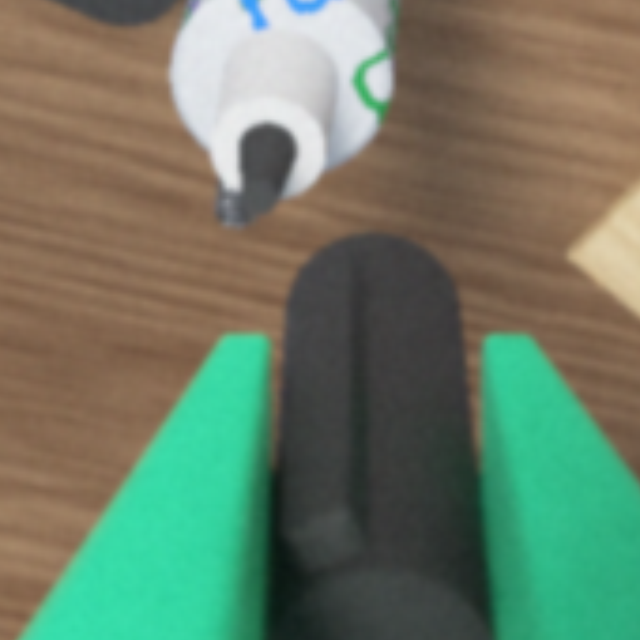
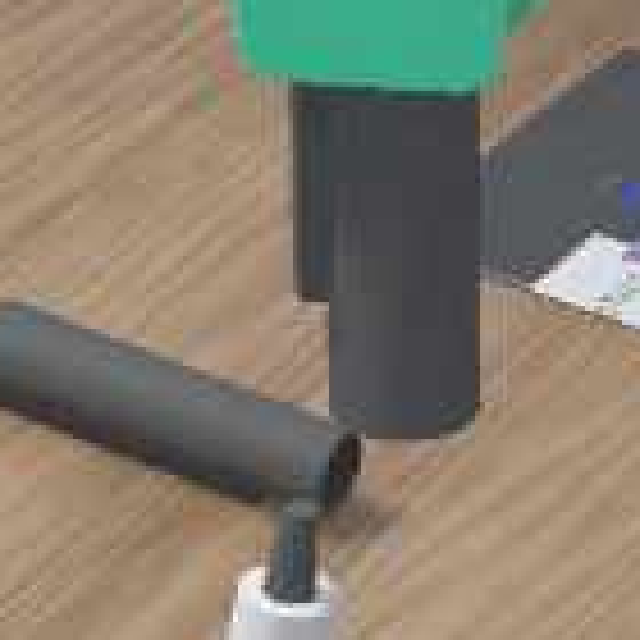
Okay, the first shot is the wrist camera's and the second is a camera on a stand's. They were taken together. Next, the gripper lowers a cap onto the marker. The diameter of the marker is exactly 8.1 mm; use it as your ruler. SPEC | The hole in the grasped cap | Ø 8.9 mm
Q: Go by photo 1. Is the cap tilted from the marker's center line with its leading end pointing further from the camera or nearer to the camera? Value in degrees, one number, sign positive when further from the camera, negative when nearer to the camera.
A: 10

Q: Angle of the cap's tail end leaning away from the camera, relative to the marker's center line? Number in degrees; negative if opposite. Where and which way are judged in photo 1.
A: -10

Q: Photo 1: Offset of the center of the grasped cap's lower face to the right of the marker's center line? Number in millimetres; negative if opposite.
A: 8.0

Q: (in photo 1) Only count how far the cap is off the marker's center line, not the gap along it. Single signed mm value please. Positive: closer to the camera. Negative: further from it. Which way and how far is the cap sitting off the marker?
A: -4.1

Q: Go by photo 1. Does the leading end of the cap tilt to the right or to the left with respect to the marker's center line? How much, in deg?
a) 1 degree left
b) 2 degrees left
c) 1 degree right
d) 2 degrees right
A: b

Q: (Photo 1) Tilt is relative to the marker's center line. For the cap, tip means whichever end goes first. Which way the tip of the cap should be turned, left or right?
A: It should be turned to the right.
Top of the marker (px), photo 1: x=258, y=197
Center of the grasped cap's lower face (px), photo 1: x=373, y=314
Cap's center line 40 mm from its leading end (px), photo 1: x=378, y=611
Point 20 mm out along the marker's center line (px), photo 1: x=228, y=362
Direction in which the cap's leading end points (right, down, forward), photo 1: [0.00, -0.21, 0.98]
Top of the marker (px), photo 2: x=301, y=508
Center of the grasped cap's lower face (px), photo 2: x=404, y=413
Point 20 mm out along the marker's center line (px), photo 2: x=337, y=255
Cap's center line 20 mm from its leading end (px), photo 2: x=401, y=146
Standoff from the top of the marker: 5.3 mm
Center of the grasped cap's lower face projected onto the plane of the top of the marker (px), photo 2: x=394, y=477
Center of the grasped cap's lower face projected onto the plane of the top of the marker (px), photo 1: x=376, y=272
